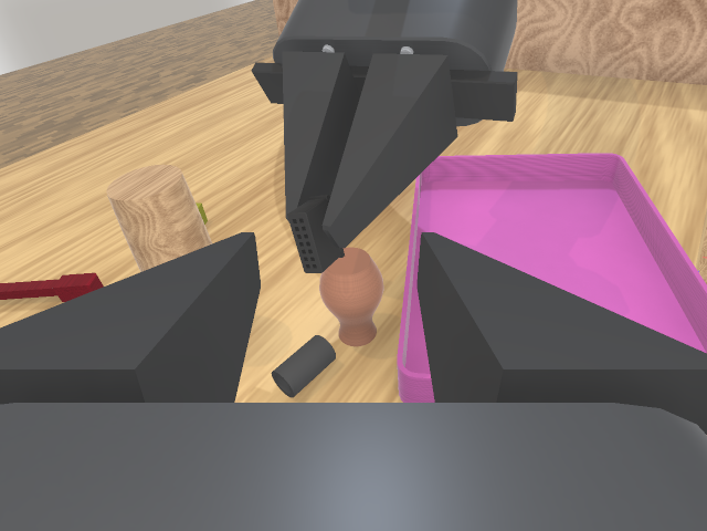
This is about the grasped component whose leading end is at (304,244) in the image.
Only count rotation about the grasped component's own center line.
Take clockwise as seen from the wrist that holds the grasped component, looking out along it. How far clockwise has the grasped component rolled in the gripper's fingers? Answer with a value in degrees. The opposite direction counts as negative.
14
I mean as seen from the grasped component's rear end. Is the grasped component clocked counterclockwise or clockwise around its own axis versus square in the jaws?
Clockwise
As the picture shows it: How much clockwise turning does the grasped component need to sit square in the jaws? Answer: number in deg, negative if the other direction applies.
14
